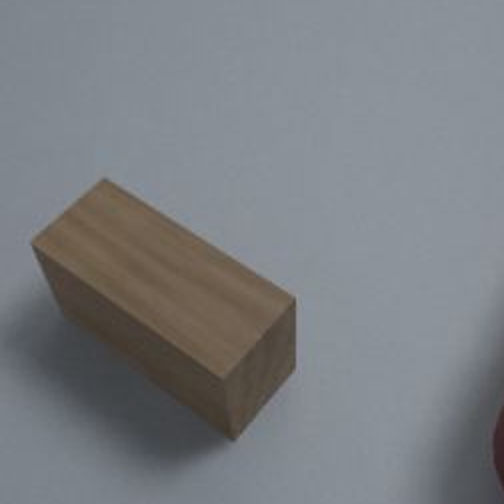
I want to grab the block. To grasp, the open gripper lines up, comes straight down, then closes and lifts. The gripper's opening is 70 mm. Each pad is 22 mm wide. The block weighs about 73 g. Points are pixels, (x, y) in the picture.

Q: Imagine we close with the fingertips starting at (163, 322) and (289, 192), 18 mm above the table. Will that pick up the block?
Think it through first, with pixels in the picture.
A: Way in: a finger hits the block at (126, 264).
Answer: No
